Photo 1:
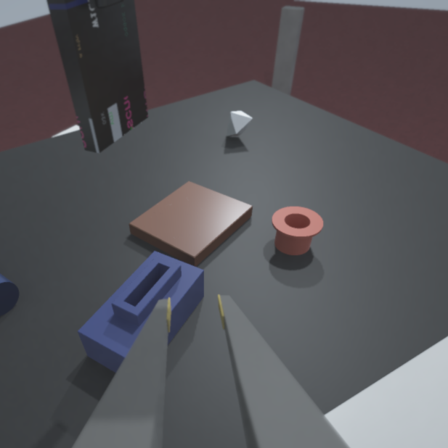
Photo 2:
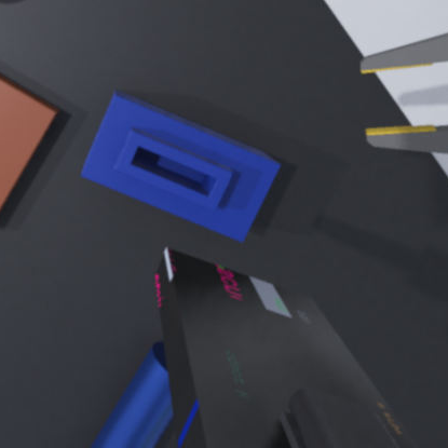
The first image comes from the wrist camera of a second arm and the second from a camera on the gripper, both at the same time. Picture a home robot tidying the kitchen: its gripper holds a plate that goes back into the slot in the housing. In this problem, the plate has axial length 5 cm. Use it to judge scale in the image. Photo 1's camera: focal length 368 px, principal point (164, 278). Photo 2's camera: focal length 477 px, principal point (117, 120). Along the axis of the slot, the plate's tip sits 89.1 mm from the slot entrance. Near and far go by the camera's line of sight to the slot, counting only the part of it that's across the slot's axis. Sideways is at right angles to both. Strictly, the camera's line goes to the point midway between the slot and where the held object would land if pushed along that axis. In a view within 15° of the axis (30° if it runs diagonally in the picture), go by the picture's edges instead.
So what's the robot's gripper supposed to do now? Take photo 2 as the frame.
Turn the plate 3 degrees clockwise, as seen from its rear end. Move the plate 2 mm to the left and 2 mm nearer to the camera. Then guide it straight in.
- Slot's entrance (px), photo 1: (147, 283)
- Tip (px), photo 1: (118, 133)
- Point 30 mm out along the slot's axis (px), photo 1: (141, 243)
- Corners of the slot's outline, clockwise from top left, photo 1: (158, 262), (169, 267), (135, 306), (123, 300)
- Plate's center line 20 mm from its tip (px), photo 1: (108, 77)
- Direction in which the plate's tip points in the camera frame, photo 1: [0.09, 0.70, 0.71]
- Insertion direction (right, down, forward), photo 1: [0.07, 0.69, 0.72]
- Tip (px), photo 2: (233, 286)
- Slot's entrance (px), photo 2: (174, 171)
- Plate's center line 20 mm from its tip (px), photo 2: (259, 345)
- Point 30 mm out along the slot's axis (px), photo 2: (184, 195)
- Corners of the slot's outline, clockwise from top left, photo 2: (138, 146), (217, 179), (209, 197), (130, 164)
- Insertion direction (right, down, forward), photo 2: [0.00, -0.15, 0.99]
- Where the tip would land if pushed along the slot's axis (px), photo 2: (180, 175)
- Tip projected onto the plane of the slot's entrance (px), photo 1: (144, 286)
